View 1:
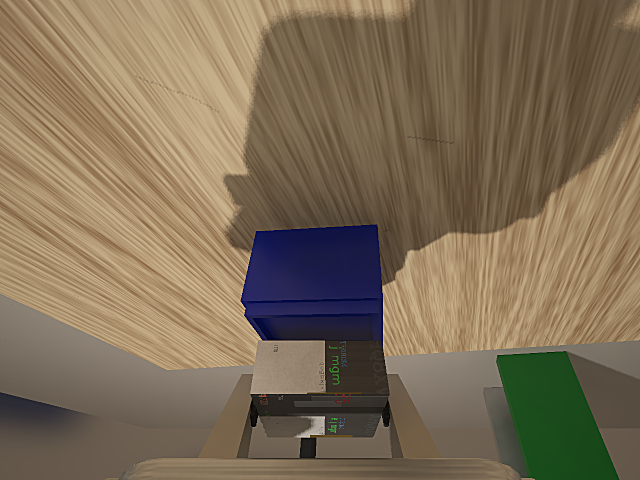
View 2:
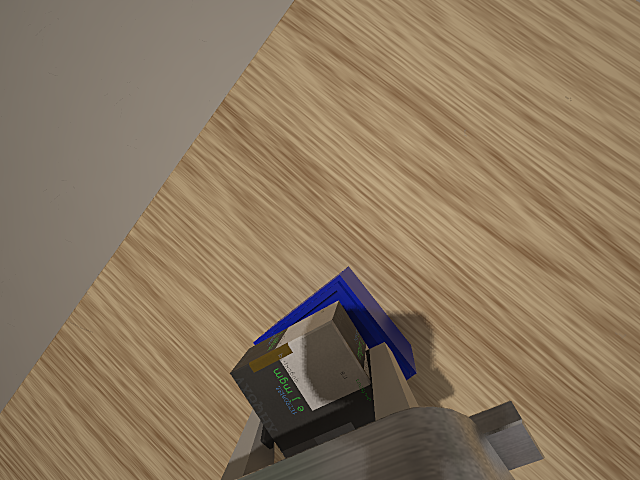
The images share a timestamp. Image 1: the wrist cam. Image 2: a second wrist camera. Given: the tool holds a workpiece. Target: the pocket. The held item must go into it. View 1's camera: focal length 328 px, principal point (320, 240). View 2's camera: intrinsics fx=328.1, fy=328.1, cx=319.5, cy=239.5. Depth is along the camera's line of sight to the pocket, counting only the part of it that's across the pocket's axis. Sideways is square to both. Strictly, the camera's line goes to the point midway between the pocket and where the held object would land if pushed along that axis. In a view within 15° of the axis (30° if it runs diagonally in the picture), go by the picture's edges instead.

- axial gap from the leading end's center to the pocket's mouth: 11.4 mm

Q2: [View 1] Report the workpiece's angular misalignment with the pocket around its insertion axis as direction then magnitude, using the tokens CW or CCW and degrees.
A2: CW 8

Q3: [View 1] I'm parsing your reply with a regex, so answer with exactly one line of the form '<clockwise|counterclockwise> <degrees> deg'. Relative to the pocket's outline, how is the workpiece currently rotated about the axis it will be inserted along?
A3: clockwise 8 deg

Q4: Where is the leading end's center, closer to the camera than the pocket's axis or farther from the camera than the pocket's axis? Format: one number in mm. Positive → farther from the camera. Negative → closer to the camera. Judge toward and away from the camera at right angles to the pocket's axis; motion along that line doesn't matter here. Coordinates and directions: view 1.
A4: +1.3

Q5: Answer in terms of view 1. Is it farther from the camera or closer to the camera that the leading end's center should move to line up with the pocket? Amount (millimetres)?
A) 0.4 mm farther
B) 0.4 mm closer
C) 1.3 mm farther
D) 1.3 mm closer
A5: D
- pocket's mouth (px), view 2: (328, 361)
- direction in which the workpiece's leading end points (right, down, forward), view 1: [0.00, -0.70, 0.72]
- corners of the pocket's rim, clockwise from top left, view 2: (260, 348), (336, 290), (402, 375), (321, 431)
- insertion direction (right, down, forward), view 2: [0.20, -0.03, 0.98]
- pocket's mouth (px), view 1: (319, 340)
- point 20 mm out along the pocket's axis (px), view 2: (320, 380)
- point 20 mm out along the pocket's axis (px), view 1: (316, 386)
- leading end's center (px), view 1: (320, 366)
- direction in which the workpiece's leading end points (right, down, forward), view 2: [0.18, -0.17, 0.97]
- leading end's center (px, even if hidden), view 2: (321, 370)
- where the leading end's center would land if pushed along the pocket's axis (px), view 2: (326, 359)
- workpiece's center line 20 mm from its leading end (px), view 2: (312, 399)

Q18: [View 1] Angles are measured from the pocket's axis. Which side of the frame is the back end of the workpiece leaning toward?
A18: Right

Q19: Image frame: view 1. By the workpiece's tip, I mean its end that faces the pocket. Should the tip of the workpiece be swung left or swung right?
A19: It should be swung right.

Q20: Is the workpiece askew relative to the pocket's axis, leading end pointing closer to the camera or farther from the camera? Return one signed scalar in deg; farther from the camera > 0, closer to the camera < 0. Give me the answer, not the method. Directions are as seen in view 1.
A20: +8

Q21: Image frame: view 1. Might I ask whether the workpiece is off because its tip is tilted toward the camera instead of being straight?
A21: No
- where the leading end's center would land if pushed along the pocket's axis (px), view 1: (321, 341)

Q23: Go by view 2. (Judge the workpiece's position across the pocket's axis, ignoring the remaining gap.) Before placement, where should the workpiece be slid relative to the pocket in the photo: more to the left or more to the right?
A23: It should be slid more to the right.

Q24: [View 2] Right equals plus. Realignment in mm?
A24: 1.5 mm
